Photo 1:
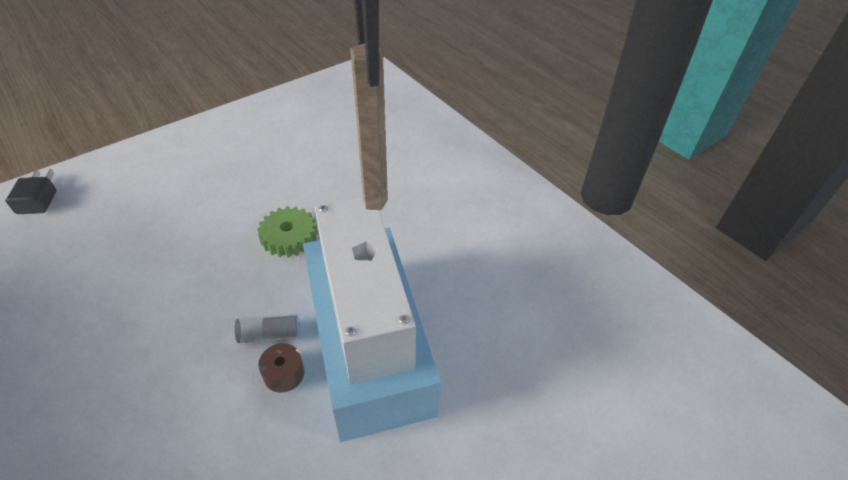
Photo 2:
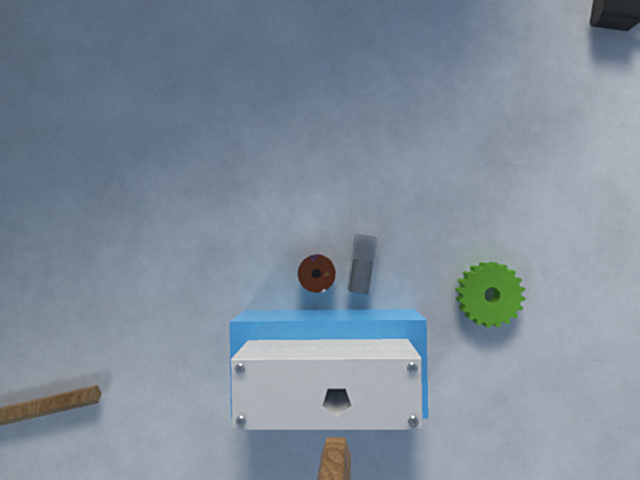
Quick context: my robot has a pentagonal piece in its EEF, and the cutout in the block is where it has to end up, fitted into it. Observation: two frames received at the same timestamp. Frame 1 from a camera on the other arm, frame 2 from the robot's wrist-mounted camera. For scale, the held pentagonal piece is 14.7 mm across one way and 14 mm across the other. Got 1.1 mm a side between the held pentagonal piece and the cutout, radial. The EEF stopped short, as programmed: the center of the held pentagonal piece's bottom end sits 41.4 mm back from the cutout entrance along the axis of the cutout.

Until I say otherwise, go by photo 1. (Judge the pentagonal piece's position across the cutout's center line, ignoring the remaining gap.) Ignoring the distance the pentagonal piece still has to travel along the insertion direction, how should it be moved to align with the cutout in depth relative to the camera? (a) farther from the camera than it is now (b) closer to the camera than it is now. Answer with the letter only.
b

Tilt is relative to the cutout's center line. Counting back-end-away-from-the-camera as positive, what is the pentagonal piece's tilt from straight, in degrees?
-2.7 degrees
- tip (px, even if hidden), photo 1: (375, 202)
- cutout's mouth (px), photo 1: (364, 251)
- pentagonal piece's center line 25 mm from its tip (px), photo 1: (373, 171)
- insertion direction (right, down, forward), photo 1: [-0.02, 0.67, 0.74]
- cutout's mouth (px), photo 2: (336, 401)
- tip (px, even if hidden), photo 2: (336, 449)
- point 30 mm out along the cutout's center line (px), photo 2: (336, 422)
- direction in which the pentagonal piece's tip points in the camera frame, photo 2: [0.09, 0.01, 1.00]
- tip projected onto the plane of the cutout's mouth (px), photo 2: (336, 415)
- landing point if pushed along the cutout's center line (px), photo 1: (378, 249)
